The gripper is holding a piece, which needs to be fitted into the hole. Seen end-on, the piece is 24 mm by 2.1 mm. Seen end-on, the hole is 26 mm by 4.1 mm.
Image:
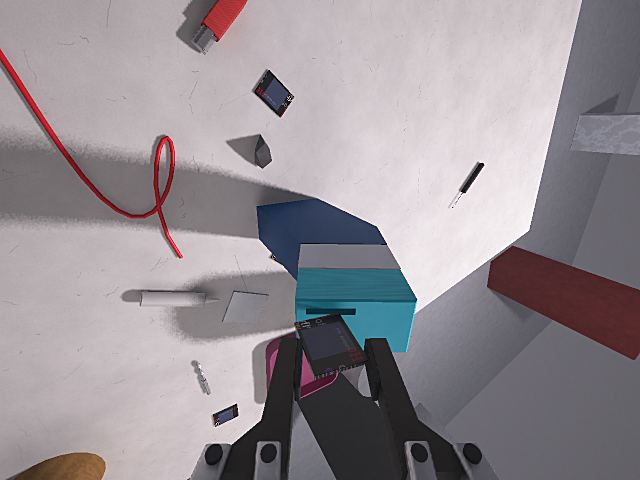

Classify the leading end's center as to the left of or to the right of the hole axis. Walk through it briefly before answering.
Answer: Leading end at (317, 318), hole at (330, 311)
Gap along the axis ≈ 3.9 mm
Pushed straight in, it lands at (317, 313)
Its miss has a component of 13.9 px left
Scale that way ≈ 1.92 px/mm
Offset = 13.9 / 1.92 = 7.2 mm
Answer: left
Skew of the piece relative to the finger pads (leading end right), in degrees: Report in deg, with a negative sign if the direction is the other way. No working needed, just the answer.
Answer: -19
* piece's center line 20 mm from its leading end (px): (331, 347)
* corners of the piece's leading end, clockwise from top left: (294, 322), (338, 312), (338, 315), (294, 325)
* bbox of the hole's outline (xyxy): [305, 308, 356, 314]
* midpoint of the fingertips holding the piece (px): (333, 346)
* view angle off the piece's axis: 44 deg
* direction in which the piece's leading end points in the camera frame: [-0.33, -0.38, 0.86]
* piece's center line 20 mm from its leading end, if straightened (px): (317, 349)
